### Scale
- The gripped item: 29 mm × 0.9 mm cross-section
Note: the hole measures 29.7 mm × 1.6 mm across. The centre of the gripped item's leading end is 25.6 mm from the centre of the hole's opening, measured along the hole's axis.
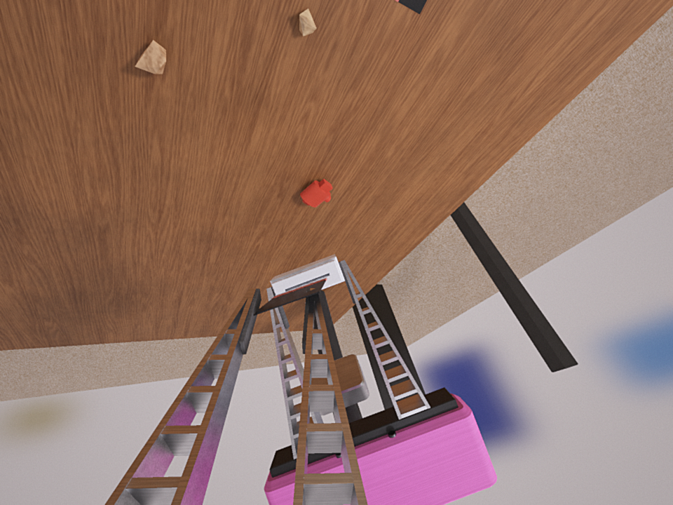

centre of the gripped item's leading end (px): (301, 286)
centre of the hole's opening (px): (307, 282)
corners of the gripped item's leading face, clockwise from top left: (277, 294), (326, 277), (327, 278), (277, 296)
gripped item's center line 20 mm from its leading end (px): (295, 293)
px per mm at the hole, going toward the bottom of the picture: 1.6
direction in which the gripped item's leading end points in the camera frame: [0.04, -0.04, 1.00]
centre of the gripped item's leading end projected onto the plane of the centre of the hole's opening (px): (305, 278)
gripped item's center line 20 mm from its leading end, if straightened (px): (298, 295)
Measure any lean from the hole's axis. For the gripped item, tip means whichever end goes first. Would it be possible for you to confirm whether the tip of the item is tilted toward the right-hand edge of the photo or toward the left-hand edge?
It is tilted toward the right-hand edge.
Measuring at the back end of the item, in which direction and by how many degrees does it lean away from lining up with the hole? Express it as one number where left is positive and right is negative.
+4°
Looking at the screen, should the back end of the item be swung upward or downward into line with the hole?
downward
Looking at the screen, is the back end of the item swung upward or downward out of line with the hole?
upward
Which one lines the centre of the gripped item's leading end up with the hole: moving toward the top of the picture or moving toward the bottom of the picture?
down
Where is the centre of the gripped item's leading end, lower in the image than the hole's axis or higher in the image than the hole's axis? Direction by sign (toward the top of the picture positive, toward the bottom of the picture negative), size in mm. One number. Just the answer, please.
2.5
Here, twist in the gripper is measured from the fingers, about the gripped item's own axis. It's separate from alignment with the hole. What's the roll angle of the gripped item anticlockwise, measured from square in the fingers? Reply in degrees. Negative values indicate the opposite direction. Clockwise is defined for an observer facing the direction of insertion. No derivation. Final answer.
20
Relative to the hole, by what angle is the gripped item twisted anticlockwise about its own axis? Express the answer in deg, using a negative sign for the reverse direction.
0
